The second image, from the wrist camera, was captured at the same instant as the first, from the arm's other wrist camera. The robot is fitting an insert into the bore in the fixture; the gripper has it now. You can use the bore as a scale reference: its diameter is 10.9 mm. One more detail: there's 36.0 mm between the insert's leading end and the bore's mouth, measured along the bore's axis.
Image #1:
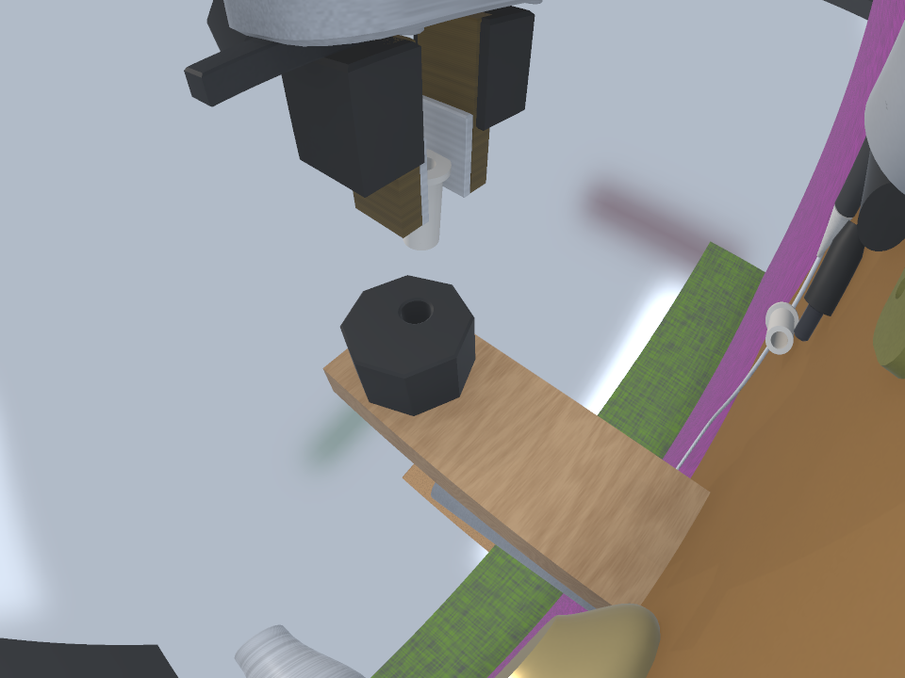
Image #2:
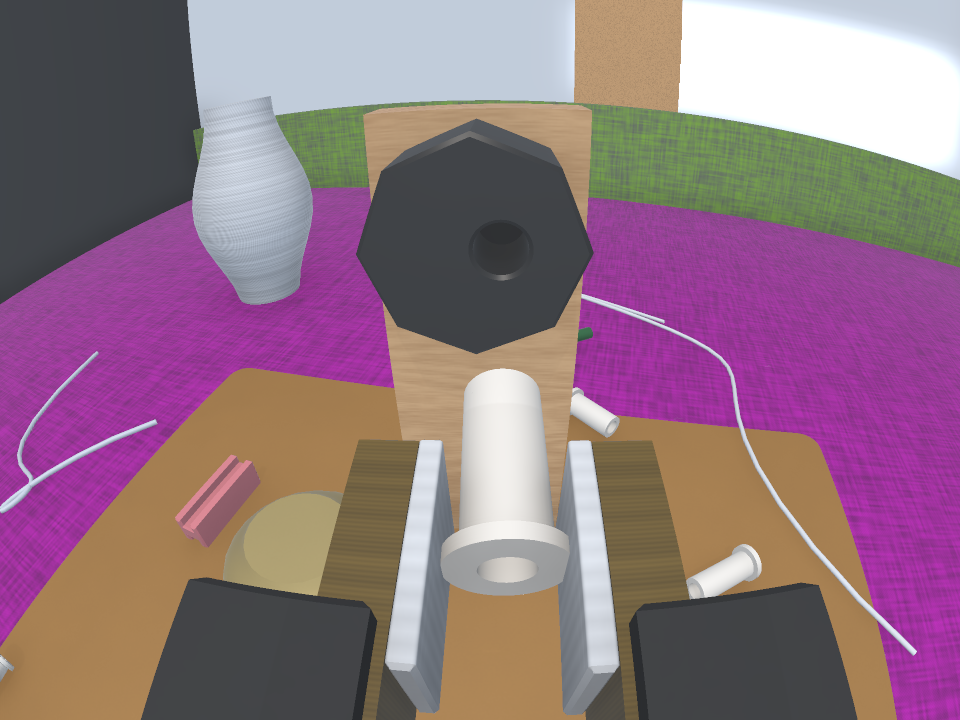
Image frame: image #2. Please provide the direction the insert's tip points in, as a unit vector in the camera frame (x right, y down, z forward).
[0.01, -0.65, 0.76]

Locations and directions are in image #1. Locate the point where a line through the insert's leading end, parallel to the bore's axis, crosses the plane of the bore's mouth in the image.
[431, 320]

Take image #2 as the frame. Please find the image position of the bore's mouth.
[500, 250]

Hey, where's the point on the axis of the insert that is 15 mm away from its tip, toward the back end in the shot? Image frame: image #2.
[505, 488]

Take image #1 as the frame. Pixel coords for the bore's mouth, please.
[415, 310]

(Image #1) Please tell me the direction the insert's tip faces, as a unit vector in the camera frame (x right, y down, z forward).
[-0.07, 0.57, 0.82]

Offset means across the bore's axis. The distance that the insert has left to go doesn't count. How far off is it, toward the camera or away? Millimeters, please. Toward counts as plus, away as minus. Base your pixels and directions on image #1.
+5.6 mm

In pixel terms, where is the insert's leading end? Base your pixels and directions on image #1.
[421, 238]

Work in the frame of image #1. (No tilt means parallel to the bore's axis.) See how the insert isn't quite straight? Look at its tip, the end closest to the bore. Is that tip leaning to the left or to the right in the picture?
Left

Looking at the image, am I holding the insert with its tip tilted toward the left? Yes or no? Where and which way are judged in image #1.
Yes

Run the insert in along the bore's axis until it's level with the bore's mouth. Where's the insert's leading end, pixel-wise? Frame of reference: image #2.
[503, 286]

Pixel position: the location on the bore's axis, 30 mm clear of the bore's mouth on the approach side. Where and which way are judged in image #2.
[499, 327]

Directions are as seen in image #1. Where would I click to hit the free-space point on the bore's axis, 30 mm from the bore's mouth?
[404, 244]

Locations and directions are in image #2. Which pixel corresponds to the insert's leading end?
[502, 397]

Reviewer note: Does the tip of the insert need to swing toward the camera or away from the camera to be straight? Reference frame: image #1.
The tip needs to swing 5° toward the camera.

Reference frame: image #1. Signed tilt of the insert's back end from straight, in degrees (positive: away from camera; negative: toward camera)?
-5°

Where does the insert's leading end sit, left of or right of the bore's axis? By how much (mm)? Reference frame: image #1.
5.0 mm right

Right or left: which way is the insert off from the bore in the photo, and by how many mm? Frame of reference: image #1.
Right, 5.0 mm
